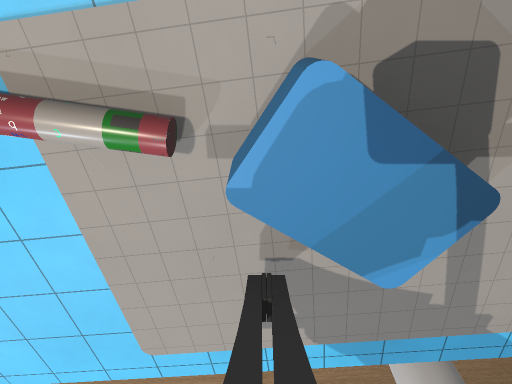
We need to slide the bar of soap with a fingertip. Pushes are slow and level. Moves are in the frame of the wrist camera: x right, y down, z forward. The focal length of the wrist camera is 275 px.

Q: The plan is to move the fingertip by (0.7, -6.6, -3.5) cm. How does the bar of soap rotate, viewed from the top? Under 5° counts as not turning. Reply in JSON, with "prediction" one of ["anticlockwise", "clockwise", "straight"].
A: {"prediction": "clockwise"}

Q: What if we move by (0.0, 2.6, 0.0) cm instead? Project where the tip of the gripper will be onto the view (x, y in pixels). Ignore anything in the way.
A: (266, 336)

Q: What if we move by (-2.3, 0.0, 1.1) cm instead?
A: (222, 277)

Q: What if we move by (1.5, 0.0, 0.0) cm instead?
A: (296, 284)
